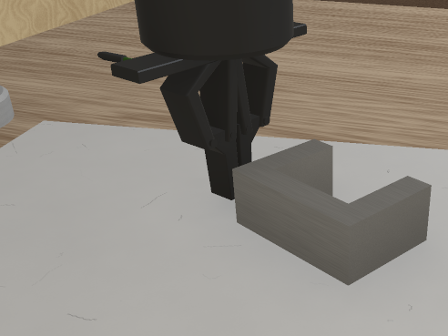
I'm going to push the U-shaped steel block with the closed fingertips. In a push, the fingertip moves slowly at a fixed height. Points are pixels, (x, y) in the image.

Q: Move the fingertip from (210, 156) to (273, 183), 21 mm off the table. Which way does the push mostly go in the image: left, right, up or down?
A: right

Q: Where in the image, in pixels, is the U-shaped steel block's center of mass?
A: (320, 209)

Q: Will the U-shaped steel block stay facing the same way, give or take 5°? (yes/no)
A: yes
